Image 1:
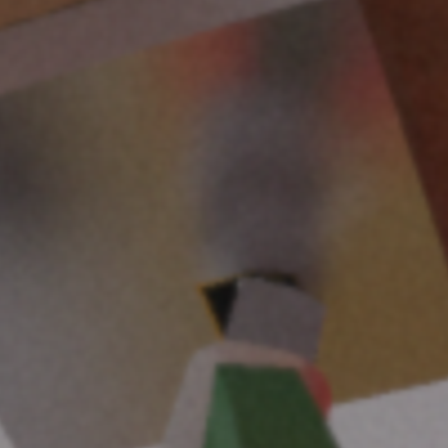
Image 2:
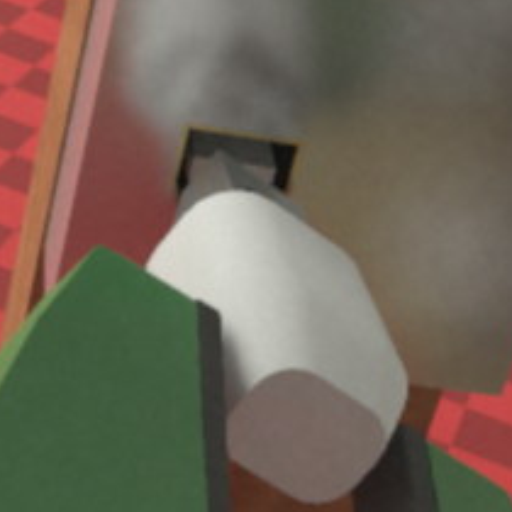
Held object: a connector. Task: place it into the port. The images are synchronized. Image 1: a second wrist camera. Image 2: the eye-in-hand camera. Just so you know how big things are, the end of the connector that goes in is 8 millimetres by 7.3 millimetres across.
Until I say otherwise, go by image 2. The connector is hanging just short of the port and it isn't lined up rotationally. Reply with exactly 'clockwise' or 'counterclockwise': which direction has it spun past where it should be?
clockwise
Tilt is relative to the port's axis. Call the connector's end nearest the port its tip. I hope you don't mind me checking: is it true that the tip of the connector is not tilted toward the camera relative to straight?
Yes
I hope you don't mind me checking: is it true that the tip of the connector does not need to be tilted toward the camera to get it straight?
No
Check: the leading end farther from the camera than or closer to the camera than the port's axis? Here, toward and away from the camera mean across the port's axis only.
farther
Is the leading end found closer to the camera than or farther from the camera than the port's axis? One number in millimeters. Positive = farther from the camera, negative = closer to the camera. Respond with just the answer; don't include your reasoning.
1.7
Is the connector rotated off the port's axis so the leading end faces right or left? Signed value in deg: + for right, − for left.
-4
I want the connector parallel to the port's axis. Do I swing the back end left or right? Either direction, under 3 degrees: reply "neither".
left
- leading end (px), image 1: (279, 321)
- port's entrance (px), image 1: (260, 314)
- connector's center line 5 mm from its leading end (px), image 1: (269, 357)
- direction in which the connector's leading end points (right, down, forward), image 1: [0.25, -0.63, 0.74]
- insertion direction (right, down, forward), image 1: [0.12, -0.62, 0.77]
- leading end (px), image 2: (229, 211)
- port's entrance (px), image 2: (232, 180)
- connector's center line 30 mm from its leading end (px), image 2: (298, 417)
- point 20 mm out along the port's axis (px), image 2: (258, 334)
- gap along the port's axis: 1.6 mm
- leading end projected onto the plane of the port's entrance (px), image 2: (227, 200)
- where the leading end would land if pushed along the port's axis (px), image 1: (280, 309)
